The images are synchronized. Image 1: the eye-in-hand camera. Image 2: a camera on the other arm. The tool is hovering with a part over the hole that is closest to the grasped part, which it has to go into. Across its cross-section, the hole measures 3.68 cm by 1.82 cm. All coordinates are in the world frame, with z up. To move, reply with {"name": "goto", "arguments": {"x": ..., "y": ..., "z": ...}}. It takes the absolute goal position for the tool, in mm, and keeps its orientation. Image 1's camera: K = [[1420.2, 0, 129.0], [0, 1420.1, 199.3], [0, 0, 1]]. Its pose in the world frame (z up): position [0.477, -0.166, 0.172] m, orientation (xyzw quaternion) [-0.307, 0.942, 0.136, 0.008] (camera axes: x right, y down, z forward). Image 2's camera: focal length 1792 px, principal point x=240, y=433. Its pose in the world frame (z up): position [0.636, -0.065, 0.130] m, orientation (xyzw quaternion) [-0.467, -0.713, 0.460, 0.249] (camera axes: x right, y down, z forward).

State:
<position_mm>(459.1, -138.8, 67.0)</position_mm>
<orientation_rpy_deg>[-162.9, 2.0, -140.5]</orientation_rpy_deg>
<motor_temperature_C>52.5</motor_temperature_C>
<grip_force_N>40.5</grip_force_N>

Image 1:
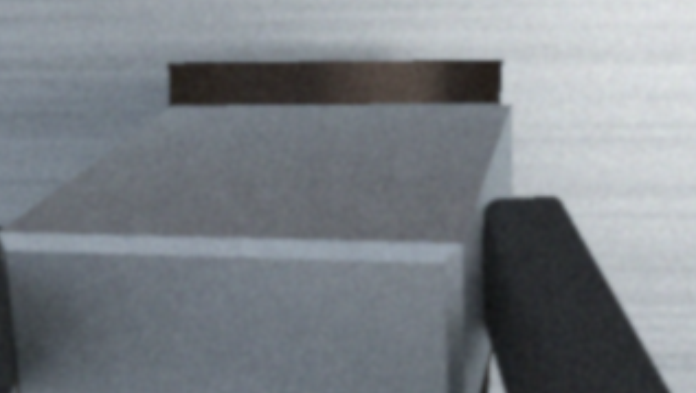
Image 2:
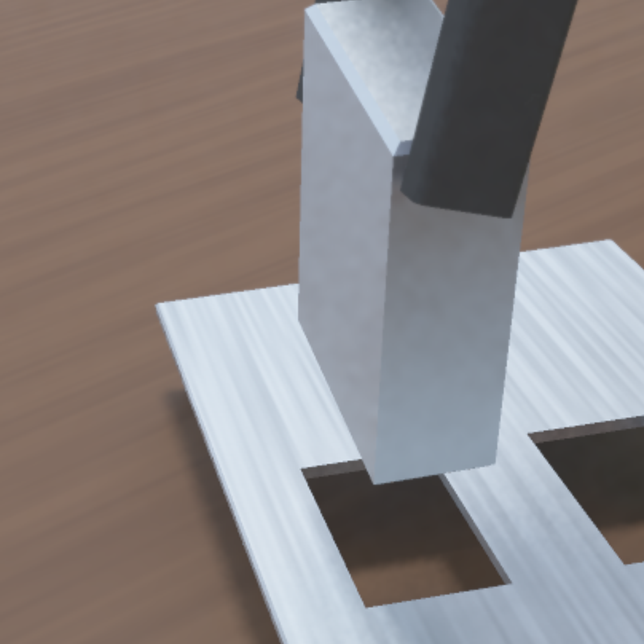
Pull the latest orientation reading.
[-162.9, 2.0, -140.5]

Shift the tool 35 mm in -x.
{"name": "goto", "arguments": {"x": 424.1, "y": -138.8, "z": 67.0}}

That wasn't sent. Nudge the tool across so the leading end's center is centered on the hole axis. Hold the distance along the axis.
{"name": "goto", "arguments": {"x": 458.9, "y": -138.5, "z": 67.0}}
